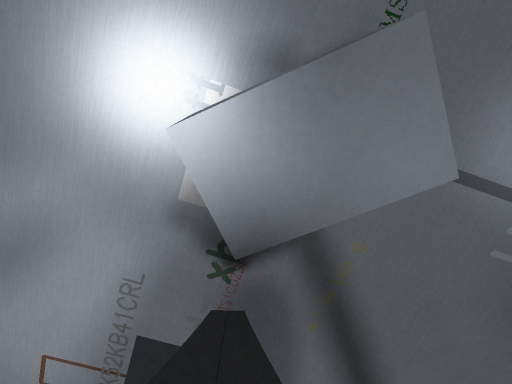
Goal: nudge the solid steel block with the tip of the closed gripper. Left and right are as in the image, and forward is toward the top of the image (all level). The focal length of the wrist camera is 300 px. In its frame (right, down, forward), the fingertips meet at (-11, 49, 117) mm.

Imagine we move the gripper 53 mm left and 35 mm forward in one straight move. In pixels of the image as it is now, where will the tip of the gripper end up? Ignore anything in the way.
(72, 238)

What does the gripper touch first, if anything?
Nothing
